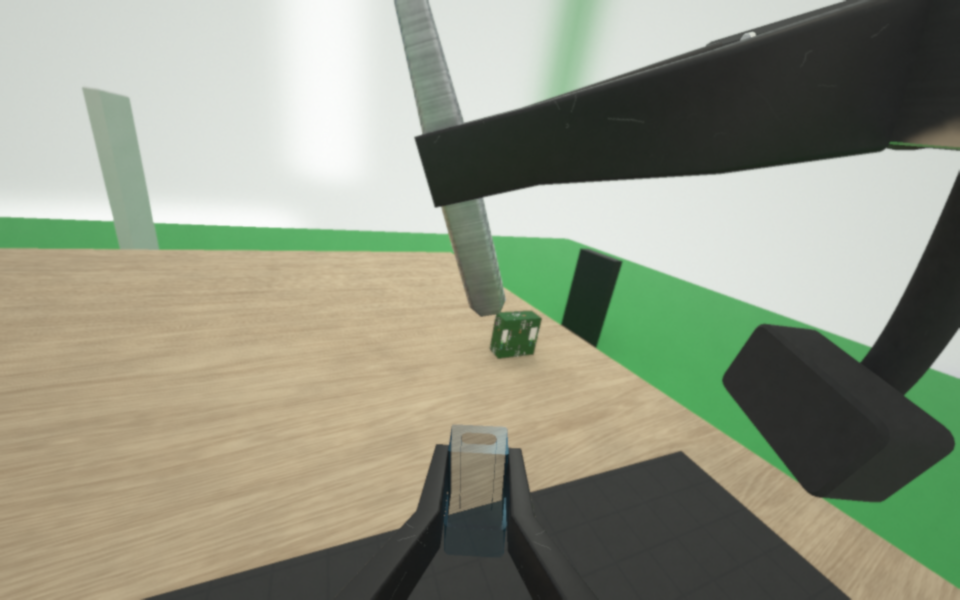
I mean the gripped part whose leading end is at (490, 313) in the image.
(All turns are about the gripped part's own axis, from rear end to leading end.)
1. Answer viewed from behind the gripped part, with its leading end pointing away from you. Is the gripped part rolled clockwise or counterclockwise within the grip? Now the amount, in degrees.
1.7° clockwise
